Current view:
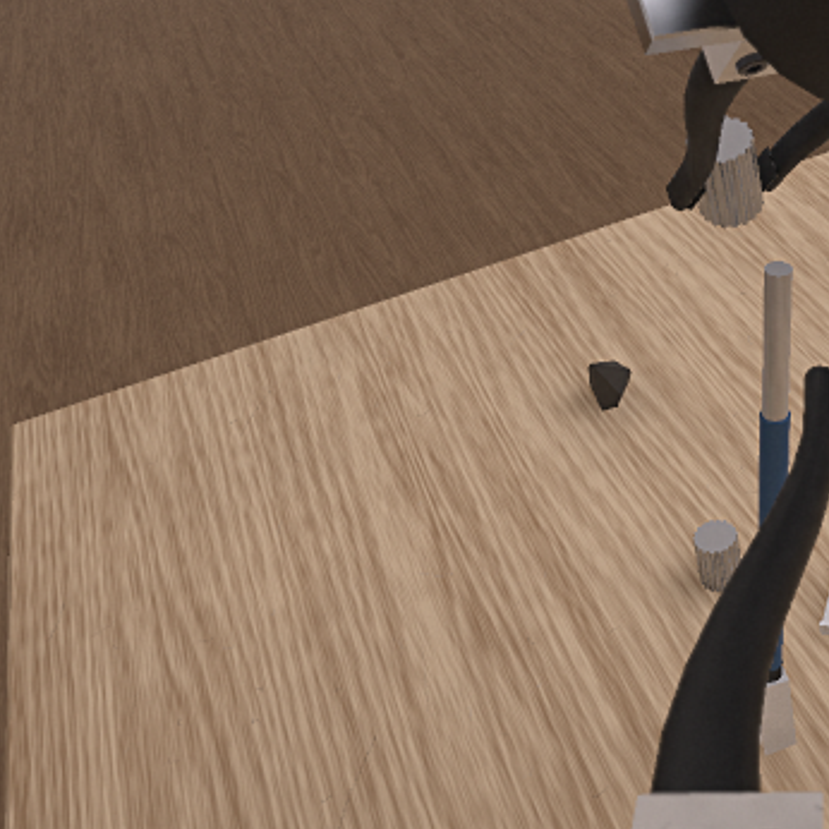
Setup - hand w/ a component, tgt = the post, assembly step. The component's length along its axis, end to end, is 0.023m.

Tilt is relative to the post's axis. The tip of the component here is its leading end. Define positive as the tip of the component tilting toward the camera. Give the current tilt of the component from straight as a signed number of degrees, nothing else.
-17

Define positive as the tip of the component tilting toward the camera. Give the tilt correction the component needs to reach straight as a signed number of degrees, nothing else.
17

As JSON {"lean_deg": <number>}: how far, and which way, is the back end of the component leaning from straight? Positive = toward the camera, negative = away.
{"lean_deg": 17}

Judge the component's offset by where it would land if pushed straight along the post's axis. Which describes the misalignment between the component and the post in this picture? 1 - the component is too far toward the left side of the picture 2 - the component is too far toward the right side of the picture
1

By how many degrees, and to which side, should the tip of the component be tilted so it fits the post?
7° to the left

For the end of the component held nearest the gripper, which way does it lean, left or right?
left

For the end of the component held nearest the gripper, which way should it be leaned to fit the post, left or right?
right

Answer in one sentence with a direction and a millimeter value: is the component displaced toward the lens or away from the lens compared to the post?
It is displaced 26.4 mm away from the lens.

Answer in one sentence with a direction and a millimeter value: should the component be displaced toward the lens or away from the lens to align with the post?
It should be displaced 26.4 mm toward the lens.
